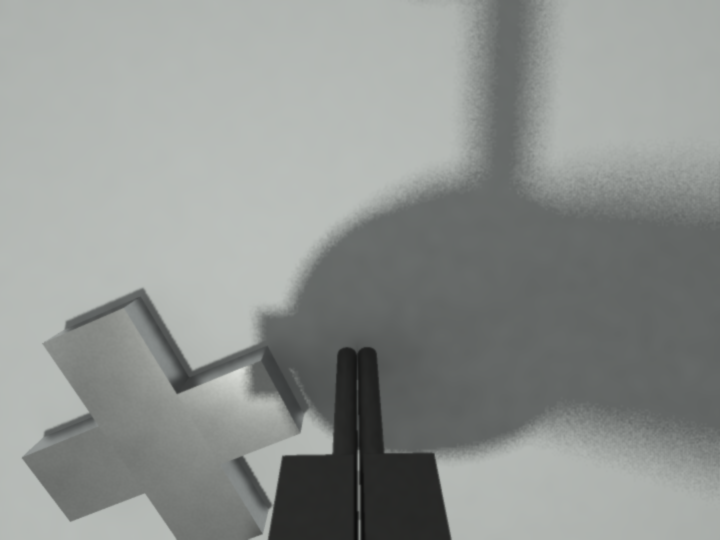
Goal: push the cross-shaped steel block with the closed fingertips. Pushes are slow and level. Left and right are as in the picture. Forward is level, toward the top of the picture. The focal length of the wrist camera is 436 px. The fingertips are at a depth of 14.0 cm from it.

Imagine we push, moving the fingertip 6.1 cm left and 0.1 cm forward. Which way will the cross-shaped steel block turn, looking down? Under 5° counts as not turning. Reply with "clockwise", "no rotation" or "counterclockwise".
counterclockwise
